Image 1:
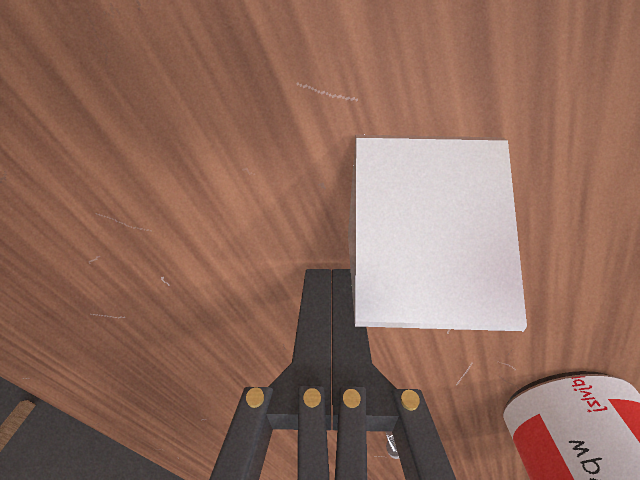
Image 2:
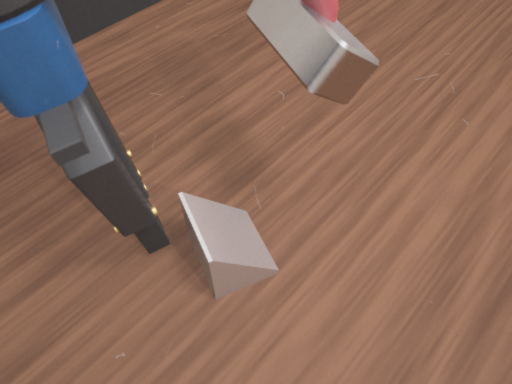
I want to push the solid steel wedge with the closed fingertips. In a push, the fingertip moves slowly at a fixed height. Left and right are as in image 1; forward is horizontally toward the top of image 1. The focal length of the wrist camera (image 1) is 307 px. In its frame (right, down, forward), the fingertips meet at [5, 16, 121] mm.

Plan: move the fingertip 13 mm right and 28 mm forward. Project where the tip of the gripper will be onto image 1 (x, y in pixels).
[372, 219]

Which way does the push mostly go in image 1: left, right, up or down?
up

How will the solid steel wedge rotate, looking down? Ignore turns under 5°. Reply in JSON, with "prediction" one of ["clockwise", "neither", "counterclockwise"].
{"prediction": "clockwise"}

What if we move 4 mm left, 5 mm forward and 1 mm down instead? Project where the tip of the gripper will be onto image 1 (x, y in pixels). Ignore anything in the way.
[322, 269]
